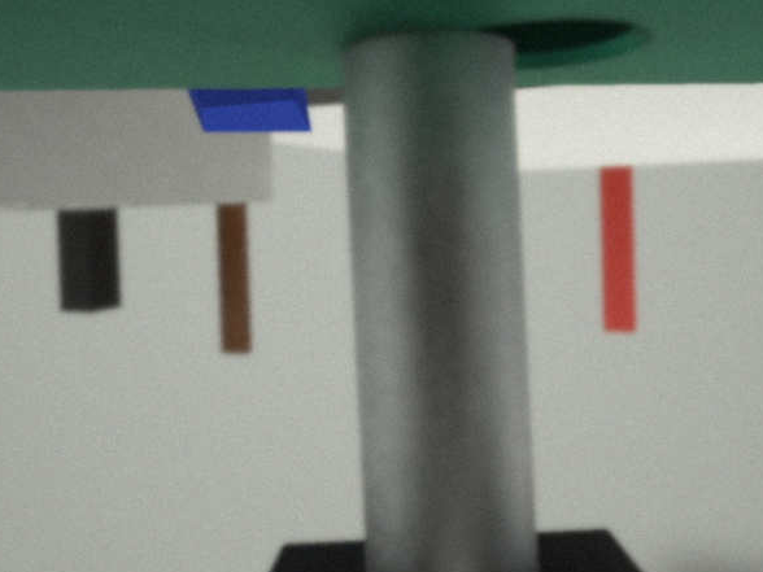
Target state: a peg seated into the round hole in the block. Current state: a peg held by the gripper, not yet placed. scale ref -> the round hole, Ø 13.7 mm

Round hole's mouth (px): x=535, y=48
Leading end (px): x=426, y=54
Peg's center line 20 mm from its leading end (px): x=440, y=337
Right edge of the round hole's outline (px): x=634, y=42
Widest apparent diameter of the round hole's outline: 198 px
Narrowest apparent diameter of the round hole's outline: 42 px

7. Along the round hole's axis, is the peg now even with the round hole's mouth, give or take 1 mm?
Yes
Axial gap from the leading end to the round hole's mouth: 0.3 mm
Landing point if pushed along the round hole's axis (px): x=426, y=50

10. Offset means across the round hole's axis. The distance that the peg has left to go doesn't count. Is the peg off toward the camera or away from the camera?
toward the camera

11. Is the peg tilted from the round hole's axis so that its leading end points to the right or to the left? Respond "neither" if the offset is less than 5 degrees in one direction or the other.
neither

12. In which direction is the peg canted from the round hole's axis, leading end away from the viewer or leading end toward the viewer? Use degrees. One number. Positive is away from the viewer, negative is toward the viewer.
0
